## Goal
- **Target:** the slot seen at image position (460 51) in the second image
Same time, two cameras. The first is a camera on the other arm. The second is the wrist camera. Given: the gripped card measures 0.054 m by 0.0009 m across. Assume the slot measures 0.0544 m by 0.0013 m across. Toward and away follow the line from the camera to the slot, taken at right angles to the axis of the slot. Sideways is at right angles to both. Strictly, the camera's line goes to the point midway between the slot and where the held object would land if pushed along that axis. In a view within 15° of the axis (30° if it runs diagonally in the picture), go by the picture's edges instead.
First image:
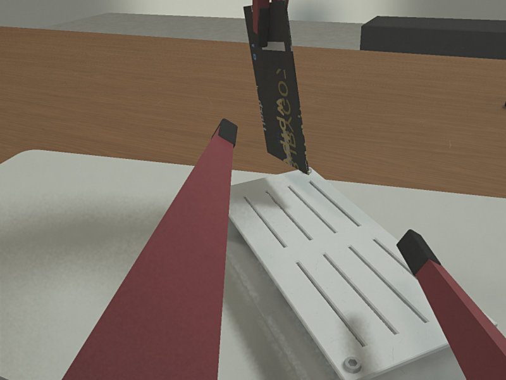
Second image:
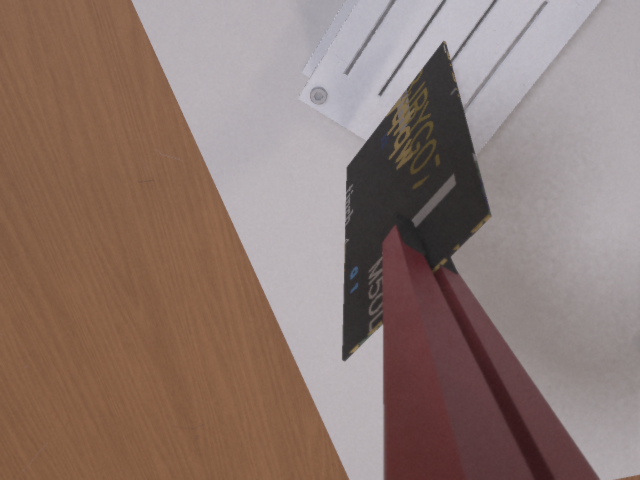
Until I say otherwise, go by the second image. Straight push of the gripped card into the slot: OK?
No. Swing the gripped card's tail end 6° to the right and 8° toward the viewer, pivoting on its leading end. Move the gripped card 27.2 mm to the right and 2.3 mm toward the viewer. Then push it straight in.
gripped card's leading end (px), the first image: (286, 162)
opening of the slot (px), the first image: (286, 212)
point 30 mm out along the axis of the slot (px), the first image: (286, 162)
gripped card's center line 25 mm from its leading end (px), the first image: (280, 120)
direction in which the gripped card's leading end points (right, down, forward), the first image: [0.17, 0.91, 0.37]
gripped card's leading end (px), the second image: (392, 108)
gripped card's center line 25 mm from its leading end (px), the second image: (396, 149)
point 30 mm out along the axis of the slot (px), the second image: (477, 75)
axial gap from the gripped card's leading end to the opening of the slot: 16.7 mm
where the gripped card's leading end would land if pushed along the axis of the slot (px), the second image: (388, 93)
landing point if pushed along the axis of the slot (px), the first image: (286, 188)
